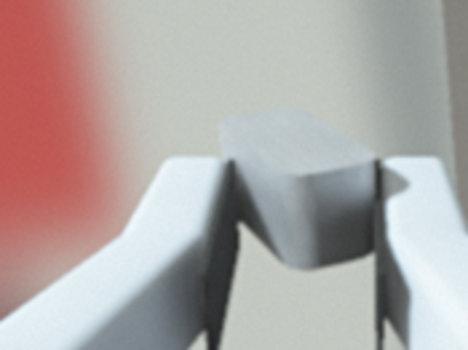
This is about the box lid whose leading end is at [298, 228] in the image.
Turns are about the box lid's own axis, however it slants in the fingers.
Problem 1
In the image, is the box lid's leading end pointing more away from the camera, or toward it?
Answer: Away
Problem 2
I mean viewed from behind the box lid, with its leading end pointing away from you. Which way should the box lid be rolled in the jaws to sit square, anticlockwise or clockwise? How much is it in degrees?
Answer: 27° clockwise
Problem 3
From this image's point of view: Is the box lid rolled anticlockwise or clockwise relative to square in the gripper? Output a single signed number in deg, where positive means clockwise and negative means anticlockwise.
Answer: -27
